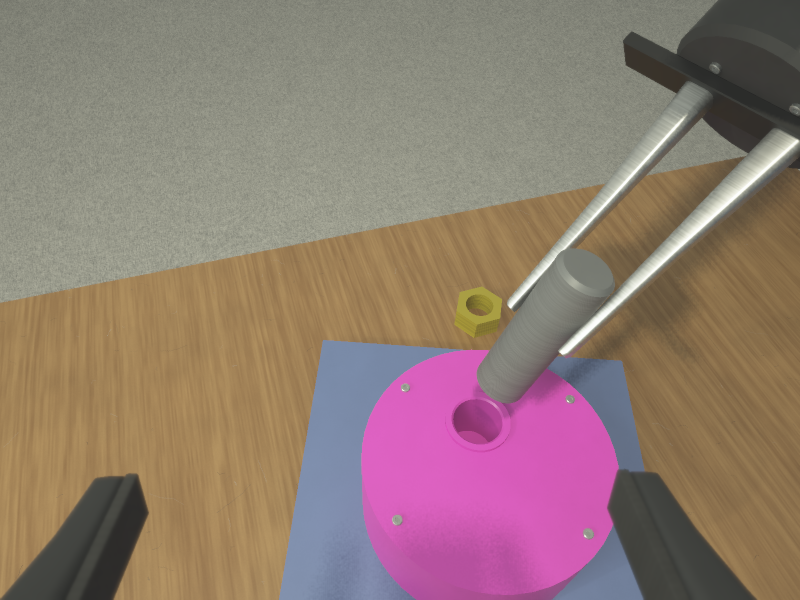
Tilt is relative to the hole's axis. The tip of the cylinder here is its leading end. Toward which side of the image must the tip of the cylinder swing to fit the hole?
Right
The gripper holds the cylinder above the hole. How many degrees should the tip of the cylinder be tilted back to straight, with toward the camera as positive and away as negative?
-7°
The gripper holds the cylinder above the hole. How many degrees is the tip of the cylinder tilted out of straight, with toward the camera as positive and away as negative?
+7°
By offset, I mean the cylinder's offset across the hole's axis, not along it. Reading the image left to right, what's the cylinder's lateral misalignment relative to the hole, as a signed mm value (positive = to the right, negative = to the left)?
+5 mm
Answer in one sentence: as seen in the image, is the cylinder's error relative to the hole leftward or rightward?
Its error is rightward.
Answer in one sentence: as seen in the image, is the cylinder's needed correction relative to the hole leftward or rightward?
Its needed correction is leftward.
